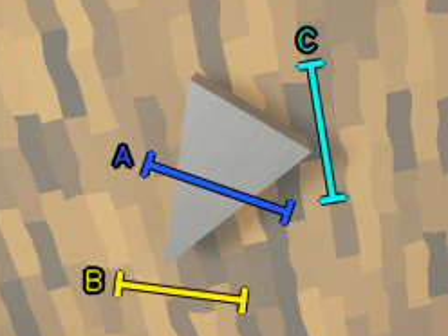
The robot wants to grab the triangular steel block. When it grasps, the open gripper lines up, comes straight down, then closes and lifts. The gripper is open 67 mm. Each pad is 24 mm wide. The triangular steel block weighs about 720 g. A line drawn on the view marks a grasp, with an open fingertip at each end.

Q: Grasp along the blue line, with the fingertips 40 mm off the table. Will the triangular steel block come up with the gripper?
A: No
